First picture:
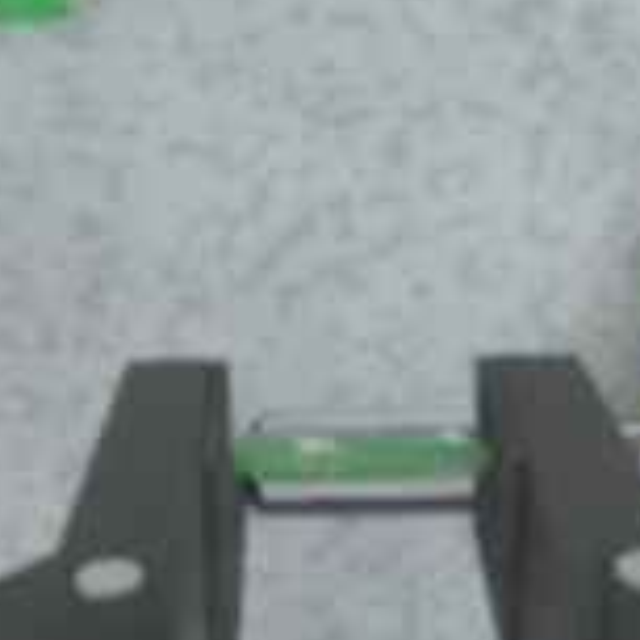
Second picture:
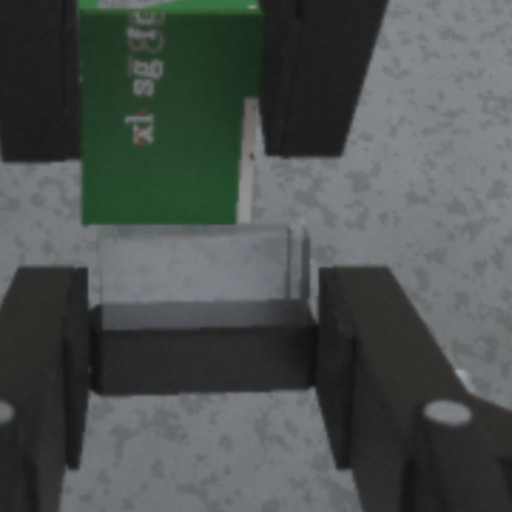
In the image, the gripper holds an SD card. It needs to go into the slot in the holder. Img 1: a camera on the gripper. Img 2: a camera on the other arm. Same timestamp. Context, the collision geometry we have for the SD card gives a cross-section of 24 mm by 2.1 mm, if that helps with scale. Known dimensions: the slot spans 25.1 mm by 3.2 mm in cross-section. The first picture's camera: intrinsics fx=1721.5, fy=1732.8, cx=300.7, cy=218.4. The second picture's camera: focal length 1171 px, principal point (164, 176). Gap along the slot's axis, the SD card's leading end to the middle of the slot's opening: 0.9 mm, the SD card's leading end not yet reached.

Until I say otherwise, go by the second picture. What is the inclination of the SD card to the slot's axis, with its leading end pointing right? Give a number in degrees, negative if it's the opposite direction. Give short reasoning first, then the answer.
Leading end at (165, 221)
30 mm back along its center line: (171, 25)
If it were straight, that would be at (165, 13)
The difference has a component of 6.8 px right
At about 7.51 px/mm, that's 6.8 / 7.51 = 0.9 mm
Its rear end leans asin(0.9 / 30) = 2° that way, so its leading end points left
So: -2
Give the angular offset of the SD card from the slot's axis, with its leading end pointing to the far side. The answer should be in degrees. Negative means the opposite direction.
10
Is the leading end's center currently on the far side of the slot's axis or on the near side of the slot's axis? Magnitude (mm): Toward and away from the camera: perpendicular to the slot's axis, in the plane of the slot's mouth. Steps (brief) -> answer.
Leading end at (165, 221), slot at (203, 227)
Gap along the axis ≈ 0.9 mm
Pushed straight in, it lands at (165, 227)
Its miss has a component of 0.3 px to the near side
Scale that way ≈ 2.47 px/mm
Offset = 0.3 / 2.47 = 0.1 mm
So: Near side, 0.1 mm
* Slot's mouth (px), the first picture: (393, 445)
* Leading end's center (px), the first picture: (344, 442)
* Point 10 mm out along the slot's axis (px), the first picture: (398, 433)
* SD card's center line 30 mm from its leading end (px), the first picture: (358, 458)
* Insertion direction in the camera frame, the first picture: [0.00, 0.26, 0.97]
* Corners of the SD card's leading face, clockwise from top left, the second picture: (81, 218), (247, 217), (249, 224), (81, 226)
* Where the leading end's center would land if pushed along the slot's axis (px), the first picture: (344, 443)
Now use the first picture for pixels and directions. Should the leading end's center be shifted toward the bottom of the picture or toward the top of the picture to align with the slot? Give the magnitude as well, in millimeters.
Down, 0.3 mm
